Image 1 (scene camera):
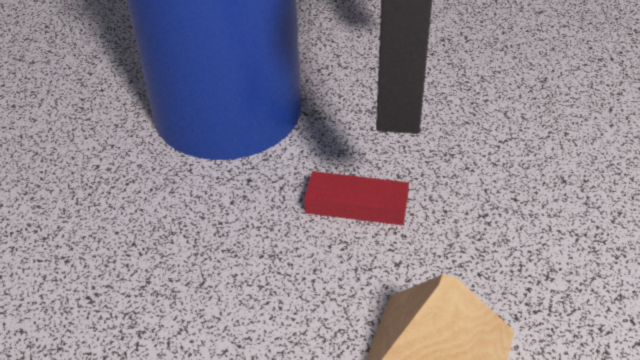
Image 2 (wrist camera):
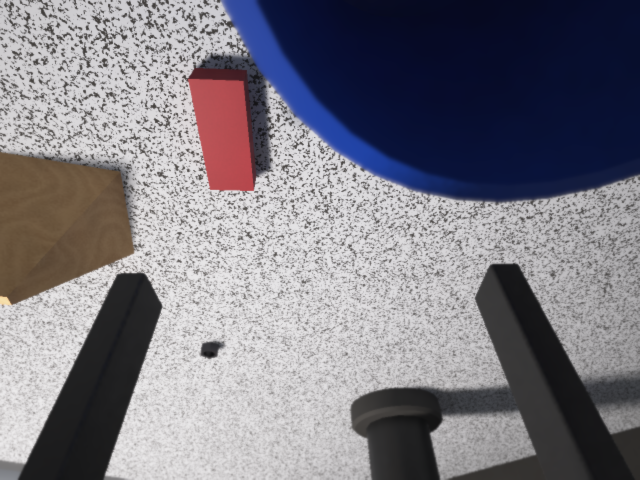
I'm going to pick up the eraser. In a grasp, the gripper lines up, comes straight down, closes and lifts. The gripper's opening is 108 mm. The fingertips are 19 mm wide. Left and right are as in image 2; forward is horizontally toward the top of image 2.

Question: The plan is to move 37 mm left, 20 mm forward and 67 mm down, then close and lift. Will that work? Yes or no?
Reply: Yes

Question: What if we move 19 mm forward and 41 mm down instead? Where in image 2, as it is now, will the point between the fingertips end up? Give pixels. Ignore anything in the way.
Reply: (316, 169)

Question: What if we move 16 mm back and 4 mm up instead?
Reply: (318, 321)
